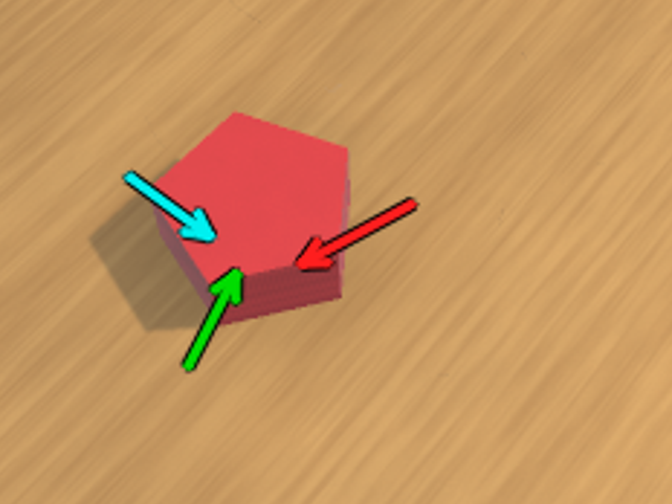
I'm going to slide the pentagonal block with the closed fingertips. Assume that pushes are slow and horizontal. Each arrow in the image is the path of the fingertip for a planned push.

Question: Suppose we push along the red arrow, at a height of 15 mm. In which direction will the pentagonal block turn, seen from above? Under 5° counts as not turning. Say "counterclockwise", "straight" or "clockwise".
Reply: clockwise
